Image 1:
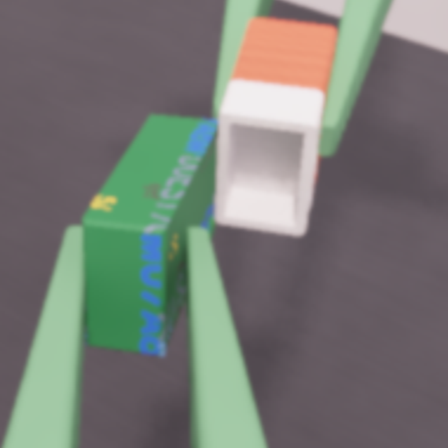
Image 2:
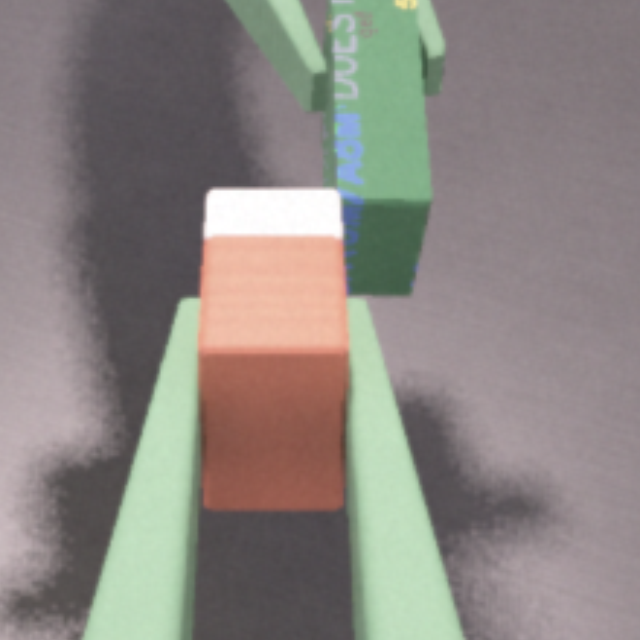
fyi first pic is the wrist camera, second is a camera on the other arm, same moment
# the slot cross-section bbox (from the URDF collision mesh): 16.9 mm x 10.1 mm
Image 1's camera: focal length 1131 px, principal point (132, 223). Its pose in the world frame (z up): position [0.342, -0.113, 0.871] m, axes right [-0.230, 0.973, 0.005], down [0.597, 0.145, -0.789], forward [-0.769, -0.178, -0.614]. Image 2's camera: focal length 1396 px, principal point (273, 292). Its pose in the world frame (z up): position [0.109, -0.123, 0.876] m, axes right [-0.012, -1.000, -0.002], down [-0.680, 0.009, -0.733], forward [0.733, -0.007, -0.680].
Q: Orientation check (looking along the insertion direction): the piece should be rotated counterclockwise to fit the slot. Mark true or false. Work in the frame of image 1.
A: False

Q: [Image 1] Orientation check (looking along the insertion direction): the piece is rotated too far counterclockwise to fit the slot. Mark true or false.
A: True
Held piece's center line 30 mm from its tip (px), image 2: (366, 44)
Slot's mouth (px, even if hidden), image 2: (273, 271)
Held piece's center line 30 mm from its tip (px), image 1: (131, 273)
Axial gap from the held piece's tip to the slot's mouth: 2 mm

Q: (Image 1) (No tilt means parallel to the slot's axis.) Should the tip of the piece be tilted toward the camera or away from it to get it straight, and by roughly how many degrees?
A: Toward the camera, 16.3°

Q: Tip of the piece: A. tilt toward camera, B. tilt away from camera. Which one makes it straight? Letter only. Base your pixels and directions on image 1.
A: A
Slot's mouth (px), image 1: (263, 176)
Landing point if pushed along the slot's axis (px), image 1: (187, 161)
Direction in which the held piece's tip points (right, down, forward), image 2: [0.00, 0.81, -0.58]
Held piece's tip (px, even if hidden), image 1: (184, 172)
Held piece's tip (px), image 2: (376, 252)
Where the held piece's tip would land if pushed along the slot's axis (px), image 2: (377, 266)
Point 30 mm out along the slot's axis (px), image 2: (273, 118)
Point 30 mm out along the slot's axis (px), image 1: (223, 336)
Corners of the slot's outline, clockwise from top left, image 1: (229, 122), (305, 132), (294, 226), (224, 216)
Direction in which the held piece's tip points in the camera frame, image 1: [0.24, -0.42, 0.87]
